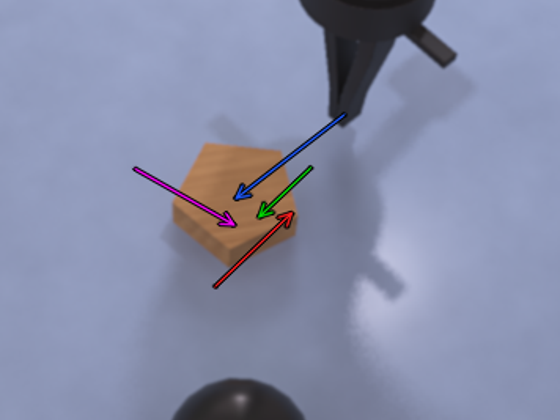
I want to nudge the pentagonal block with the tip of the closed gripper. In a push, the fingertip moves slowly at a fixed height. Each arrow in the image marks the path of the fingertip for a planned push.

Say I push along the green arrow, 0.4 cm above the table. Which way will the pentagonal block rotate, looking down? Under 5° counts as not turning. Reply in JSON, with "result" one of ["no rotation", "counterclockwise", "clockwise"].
{"result": "clockwise"}
